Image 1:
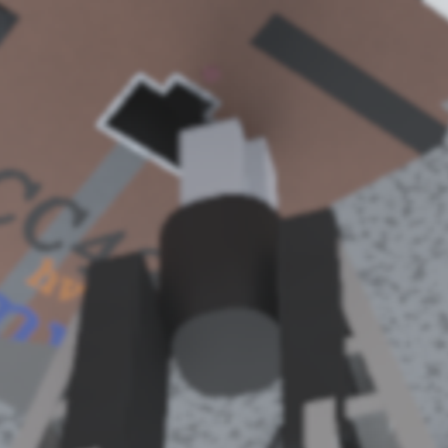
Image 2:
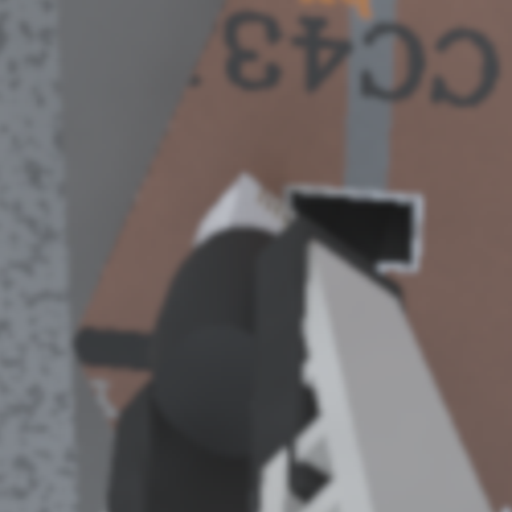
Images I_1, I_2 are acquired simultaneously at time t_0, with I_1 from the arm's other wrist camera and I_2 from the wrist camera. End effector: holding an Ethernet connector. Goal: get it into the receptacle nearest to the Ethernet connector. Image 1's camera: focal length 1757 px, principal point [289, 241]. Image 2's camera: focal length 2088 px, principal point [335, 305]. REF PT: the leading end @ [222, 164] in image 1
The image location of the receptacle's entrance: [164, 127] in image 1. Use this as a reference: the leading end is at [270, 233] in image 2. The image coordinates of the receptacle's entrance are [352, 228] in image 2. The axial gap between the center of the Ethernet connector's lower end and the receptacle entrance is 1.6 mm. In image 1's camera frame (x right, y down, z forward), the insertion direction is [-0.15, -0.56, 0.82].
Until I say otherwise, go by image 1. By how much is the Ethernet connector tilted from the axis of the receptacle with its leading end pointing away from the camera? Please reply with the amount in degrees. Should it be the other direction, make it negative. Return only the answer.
-2
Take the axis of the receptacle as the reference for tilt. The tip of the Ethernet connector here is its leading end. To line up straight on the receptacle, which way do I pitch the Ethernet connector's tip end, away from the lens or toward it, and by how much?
Away from the lens, 2°
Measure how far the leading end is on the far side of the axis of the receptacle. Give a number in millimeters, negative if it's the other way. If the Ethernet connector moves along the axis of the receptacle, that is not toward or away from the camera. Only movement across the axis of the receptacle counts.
+5.3
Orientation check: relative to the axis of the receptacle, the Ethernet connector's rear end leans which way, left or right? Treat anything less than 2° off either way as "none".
Left
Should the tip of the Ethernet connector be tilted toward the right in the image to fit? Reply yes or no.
no
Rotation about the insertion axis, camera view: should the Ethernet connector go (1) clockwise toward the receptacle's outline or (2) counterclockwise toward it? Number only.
2
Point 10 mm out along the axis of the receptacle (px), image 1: [172, 174]
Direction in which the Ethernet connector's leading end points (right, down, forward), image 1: [-0.05, -0.61, 0.79]
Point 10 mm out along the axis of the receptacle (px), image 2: [339, 280]
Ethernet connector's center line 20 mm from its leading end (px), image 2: [245, 324]
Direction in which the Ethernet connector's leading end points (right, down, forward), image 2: [0.08, -0.43, 0.90]
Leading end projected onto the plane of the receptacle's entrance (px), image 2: [273, 225]
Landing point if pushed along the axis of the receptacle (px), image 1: [220, 157]
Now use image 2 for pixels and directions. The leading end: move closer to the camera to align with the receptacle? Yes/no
Yes
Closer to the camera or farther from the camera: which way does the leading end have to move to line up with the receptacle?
Closer
